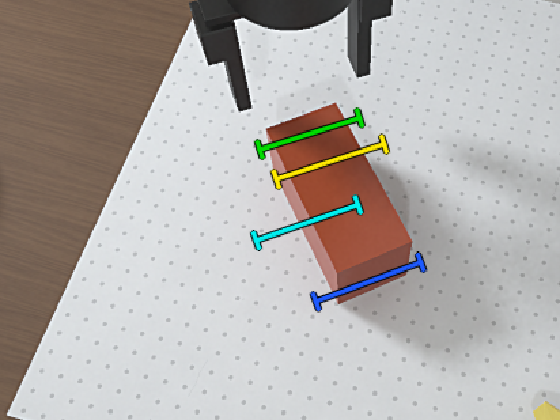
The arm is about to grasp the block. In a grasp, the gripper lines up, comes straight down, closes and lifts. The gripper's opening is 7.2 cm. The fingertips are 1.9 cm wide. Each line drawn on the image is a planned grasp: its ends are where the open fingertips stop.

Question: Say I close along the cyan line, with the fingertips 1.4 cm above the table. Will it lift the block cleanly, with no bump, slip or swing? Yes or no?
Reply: No
